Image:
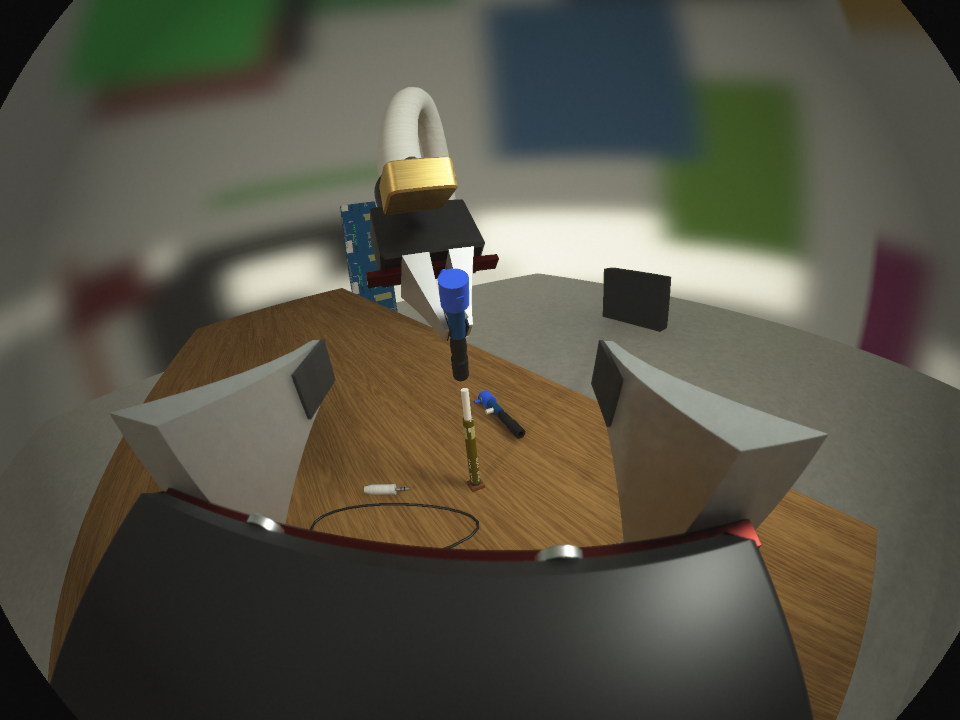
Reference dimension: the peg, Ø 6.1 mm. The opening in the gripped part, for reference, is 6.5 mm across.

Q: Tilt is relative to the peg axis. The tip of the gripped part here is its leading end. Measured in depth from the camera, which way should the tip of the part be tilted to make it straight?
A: Toward the camera
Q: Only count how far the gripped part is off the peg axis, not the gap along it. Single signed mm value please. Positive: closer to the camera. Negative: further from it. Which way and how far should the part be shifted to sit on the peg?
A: 4.8
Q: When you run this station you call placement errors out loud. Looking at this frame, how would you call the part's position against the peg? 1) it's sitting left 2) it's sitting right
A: 1
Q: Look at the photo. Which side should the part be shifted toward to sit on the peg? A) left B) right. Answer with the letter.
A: B
